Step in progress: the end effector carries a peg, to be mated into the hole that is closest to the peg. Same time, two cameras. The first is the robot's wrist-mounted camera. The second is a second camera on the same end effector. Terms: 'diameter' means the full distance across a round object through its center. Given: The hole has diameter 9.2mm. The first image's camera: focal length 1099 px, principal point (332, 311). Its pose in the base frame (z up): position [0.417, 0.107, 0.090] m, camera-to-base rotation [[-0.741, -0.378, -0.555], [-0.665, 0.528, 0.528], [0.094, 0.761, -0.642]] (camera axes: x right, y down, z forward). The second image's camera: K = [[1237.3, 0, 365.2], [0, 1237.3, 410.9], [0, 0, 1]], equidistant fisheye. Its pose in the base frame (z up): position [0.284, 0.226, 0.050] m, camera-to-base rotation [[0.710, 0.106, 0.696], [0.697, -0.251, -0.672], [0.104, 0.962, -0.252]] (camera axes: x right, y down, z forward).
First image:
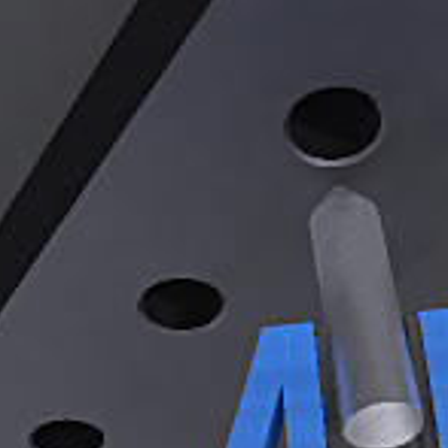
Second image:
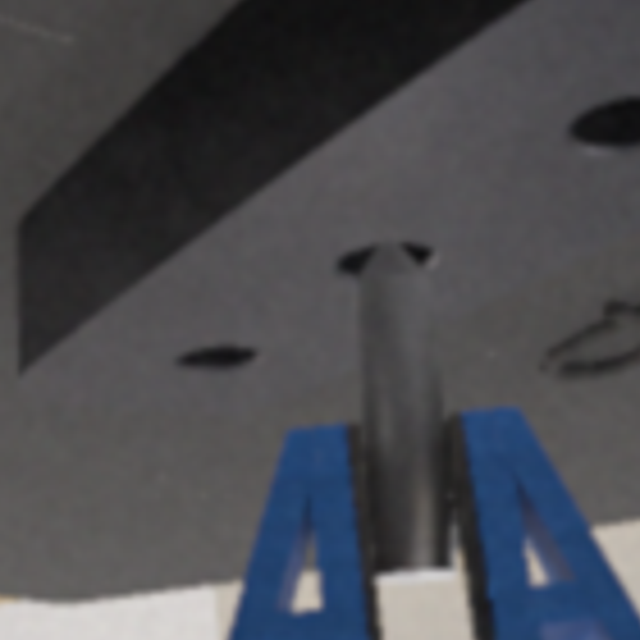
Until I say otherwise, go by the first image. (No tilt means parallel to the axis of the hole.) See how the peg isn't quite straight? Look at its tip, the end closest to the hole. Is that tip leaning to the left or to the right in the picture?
Left
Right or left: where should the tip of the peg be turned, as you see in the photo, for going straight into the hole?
right
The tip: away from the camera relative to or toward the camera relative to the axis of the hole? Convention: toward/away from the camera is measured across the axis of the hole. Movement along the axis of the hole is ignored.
away
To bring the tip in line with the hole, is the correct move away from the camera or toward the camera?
toward
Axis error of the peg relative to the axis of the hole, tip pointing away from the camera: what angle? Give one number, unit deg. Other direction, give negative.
0.0
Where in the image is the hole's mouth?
(335, 128)
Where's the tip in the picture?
(338, 191)
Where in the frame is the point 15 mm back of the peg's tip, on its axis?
(359, 301)
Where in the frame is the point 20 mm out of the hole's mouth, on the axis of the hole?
(357, 279)
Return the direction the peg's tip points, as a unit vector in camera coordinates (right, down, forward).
[-0.13, -0.76, 0.64]
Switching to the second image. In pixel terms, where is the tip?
(388, 244)
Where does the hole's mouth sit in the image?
(385, 263)
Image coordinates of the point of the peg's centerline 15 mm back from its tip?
(402, 409)
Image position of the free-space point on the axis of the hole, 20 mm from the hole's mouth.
(409, 472)
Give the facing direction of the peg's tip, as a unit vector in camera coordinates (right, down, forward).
[-0.07, -0.97, 0.25]
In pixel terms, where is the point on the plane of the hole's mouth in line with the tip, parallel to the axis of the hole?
(387, 232)
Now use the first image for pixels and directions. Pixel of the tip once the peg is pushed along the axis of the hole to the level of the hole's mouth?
(337, 184)
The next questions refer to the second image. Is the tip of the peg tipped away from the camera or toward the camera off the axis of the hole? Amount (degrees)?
0.0°
